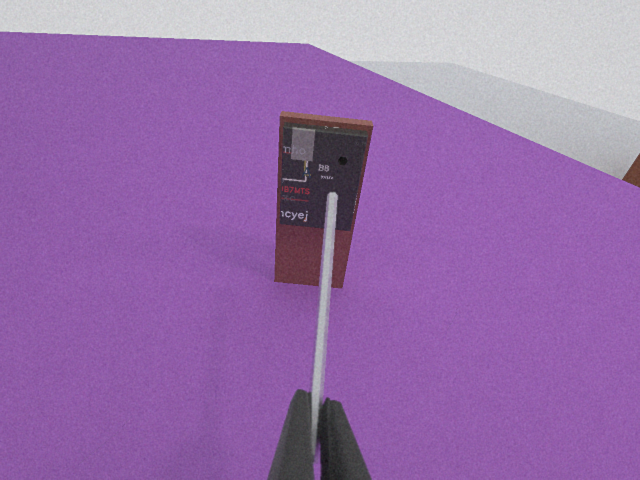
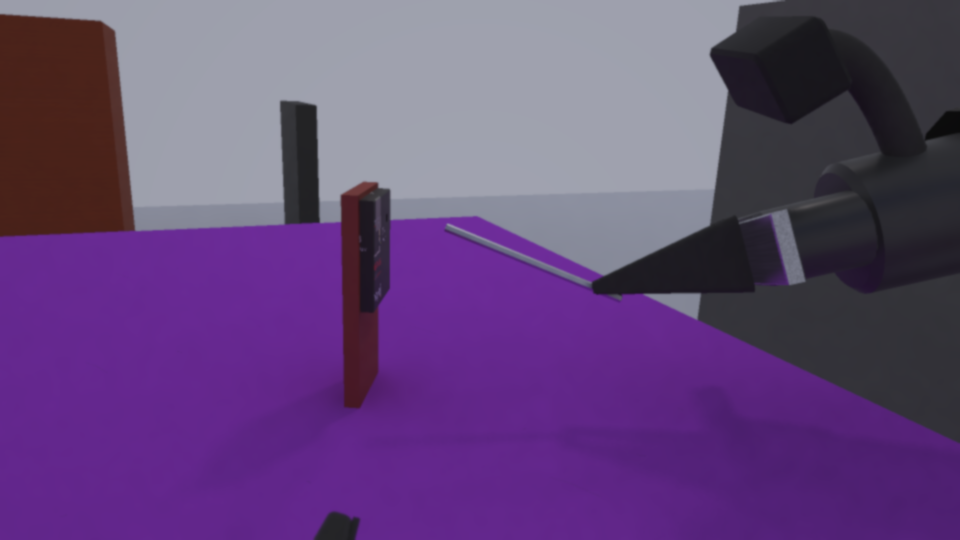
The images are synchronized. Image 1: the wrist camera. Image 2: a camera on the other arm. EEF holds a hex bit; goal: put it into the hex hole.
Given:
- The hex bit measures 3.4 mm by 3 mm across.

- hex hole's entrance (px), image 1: (342, 160)
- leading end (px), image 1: (332, 194)
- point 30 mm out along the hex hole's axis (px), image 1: (344, 199)
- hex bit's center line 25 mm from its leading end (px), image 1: (327, 258)
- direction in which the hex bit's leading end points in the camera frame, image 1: [0.09, -0.82, 0.56]
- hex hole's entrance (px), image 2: (386, 218)
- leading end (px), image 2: (445, 227)
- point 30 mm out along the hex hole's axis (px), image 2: (460, 221)
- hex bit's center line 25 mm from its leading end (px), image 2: (503, 250)
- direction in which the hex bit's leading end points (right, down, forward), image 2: [-0.93, -0.38, -0.03]
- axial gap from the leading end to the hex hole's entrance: 24.6 mm
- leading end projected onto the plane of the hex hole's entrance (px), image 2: (384, 224)
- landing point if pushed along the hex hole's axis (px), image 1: (332, 164)

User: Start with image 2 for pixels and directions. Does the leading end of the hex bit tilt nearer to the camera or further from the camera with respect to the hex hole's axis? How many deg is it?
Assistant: 3° nearer

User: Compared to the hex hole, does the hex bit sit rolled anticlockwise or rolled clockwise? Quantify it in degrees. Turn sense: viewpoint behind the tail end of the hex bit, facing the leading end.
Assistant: Unclear from this view: somewhere between 1° anticlockwise and 29° anticlockwise. I'd look again from closer, or from another side.

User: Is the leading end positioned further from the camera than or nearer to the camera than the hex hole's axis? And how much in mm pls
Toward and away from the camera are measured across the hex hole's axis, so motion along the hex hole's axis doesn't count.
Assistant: 3.2 mm nearer

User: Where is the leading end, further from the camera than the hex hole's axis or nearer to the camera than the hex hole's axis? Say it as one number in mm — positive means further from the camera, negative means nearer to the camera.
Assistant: -3.2

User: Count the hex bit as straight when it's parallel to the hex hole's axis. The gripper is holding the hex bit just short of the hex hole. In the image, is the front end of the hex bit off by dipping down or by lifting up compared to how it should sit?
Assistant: up

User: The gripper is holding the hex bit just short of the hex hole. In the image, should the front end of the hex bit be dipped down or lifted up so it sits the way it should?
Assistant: down

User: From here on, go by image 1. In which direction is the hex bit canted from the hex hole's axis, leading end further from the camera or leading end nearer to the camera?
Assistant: nearer

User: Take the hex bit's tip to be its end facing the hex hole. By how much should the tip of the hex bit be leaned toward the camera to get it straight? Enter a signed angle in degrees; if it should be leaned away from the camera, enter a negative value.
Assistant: -19°
